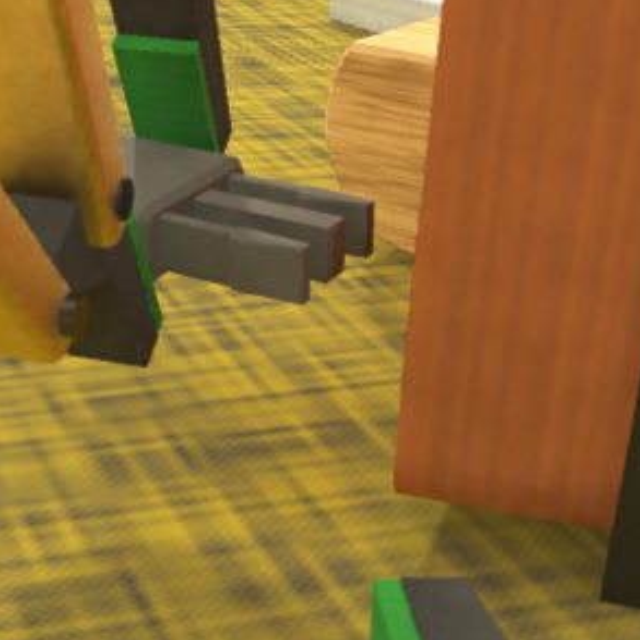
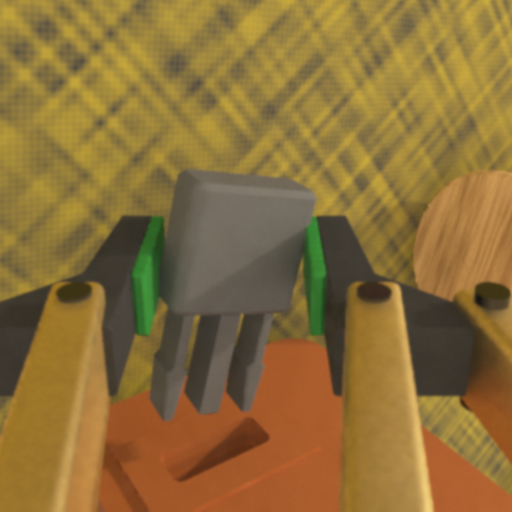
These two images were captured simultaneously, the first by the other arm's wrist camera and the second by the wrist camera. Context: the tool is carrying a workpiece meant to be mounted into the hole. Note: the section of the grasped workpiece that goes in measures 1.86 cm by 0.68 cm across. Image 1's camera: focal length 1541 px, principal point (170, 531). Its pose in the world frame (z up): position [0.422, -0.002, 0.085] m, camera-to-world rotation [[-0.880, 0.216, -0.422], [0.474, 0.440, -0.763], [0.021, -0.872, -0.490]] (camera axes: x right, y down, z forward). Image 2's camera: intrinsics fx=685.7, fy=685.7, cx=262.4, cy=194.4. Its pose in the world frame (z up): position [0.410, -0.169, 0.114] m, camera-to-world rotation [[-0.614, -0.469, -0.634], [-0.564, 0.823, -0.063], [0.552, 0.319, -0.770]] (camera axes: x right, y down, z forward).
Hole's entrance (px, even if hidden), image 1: (437, 256)
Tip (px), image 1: (339, 251)
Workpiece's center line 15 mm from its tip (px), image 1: (228, 227)
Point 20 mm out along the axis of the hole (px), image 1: (268, 234)
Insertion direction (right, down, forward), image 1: [0.94, 0.18, -0.28]
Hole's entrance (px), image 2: (216, 447)
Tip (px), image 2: (200, 404)
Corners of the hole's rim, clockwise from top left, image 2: (157, 456), (250, 414), (273, 439), (177, 484)
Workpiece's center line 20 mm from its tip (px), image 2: (223, 299)
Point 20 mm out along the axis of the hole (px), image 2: (213, 355)
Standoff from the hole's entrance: 0.0108 m
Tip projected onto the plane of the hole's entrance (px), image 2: (202, 453)
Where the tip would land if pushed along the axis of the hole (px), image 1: (433, 264)
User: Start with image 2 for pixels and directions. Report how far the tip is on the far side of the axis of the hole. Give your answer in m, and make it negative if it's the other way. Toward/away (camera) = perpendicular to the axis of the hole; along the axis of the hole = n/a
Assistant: -0.0012
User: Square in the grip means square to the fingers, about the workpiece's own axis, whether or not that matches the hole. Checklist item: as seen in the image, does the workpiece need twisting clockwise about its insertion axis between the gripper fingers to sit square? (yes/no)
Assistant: Yes
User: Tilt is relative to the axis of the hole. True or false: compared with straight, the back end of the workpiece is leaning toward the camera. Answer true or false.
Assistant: false
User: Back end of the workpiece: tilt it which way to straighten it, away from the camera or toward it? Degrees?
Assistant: Toward the camera, 8°
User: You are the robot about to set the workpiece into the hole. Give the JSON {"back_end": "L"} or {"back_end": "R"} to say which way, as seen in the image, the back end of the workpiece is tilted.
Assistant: {"back_end": "R"}
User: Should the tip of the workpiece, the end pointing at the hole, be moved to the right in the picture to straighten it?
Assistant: Yes
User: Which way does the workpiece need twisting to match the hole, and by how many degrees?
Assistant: Counterclockwise, 5°
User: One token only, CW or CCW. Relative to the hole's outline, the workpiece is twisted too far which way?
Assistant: CW
